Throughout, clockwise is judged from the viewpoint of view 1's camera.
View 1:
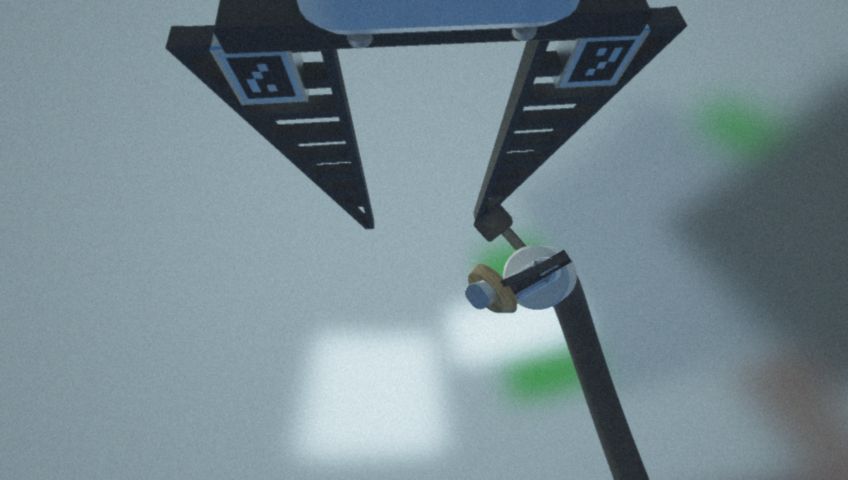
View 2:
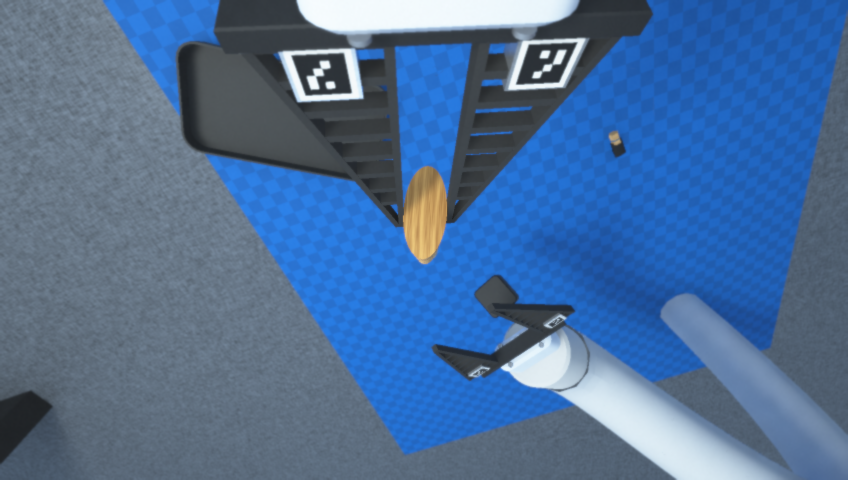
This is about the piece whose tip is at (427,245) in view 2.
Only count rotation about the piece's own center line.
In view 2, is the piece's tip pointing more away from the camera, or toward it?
Away
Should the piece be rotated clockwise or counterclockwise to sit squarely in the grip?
Clockwise
